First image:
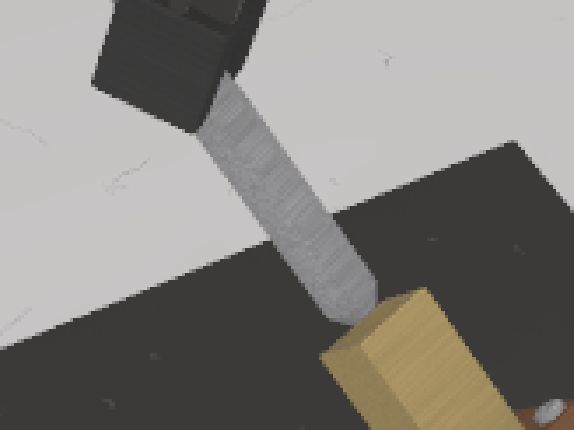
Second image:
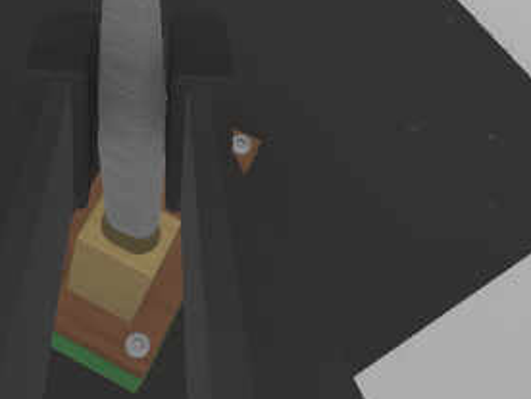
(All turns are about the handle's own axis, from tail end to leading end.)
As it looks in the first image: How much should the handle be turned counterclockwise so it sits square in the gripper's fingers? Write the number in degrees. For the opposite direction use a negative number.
25
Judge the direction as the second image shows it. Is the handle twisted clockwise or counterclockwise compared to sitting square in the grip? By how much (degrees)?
clockwise, 25°
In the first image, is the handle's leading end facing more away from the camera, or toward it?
away
